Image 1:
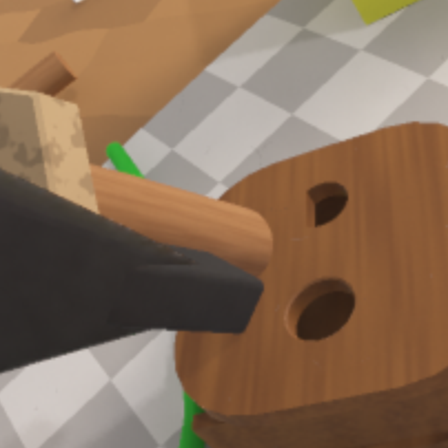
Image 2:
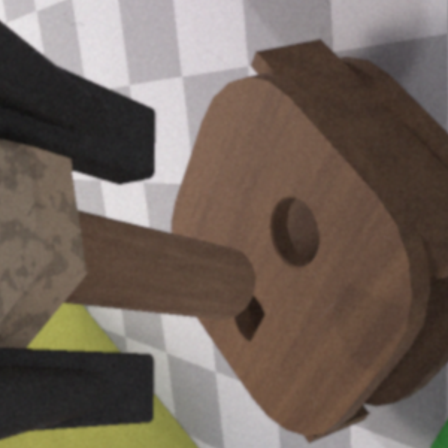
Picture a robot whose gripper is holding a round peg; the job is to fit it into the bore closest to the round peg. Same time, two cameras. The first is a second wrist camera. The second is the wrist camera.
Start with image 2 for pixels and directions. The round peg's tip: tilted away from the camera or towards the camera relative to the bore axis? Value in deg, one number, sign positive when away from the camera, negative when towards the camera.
+28

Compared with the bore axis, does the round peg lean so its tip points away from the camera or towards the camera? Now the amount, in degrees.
away, 28 degrees

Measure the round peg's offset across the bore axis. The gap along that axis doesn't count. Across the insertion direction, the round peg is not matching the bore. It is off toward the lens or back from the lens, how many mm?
Toward the lens, 2.7 mm.

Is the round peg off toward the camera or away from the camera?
toward the camera

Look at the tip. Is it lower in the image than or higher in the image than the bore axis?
lower

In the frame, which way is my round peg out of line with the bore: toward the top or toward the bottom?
bottom

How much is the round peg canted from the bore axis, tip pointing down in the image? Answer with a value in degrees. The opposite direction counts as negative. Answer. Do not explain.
+14
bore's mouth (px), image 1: (319, 308)
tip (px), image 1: (237, 246)
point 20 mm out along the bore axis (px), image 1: (265, 235)
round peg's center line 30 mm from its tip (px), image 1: (123, 221)
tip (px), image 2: (222, 283)
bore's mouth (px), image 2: (293, 233)
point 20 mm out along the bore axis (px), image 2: (202, 260)
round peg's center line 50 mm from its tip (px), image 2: (12, 246)
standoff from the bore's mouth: 19.0 mm
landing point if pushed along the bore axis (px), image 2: (310, 256)
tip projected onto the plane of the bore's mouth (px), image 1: (290, 313)

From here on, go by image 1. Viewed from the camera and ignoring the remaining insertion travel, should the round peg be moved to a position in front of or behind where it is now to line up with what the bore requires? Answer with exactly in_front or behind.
in_front
